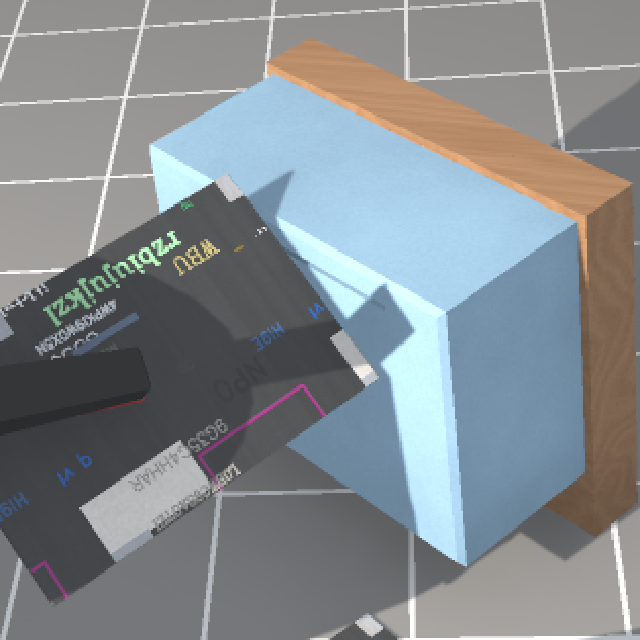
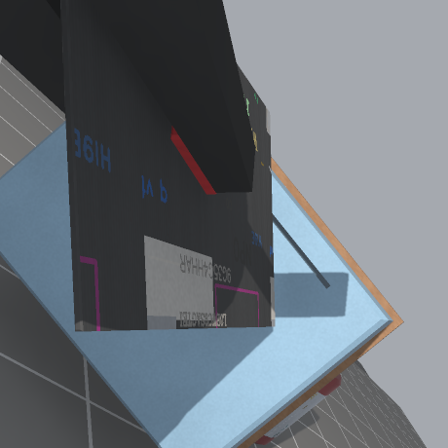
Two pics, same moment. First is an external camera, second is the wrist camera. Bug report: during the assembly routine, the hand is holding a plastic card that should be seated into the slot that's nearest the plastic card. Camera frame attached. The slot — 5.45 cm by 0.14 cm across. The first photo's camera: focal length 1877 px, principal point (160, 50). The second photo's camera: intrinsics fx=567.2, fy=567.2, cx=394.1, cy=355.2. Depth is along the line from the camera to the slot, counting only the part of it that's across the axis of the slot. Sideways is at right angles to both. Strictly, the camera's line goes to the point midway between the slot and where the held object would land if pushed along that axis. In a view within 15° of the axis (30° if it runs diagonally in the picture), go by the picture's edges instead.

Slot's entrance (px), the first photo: (295, 255)
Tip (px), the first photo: (302, 274)
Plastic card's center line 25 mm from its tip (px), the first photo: (213, 331)
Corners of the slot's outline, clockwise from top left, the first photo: (216, 207), (381, 303), (381, 308), (216, 212)
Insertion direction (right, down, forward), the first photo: [0.77, -0.41, 0.49]
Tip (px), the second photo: (271, 220)
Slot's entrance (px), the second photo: (262, 205)
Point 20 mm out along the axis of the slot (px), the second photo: (239, 187)
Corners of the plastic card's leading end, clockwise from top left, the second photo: (266, 118), (270, 118), (275, 321), (271, 321)
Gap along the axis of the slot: 3.0 mm
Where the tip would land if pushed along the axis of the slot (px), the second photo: (273, 223)
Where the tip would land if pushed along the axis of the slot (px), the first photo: (312, 267)

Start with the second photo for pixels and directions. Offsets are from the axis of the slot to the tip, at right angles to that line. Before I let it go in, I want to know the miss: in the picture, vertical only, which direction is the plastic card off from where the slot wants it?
Down

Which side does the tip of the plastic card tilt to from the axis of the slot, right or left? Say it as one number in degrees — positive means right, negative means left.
0

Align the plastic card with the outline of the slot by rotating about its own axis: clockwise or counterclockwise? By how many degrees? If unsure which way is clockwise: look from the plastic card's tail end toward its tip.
Counterclockwise, 38 degrees

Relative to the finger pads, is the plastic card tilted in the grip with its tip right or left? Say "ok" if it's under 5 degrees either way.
ok

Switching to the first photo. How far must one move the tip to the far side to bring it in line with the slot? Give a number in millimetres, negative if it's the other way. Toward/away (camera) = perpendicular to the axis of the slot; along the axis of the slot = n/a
3.4

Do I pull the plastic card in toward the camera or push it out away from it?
Push it out away from the camera, 3.4 mm.

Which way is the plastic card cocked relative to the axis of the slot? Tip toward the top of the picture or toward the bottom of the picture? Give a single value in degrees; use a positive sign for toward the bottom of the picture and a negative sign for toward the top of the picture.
0
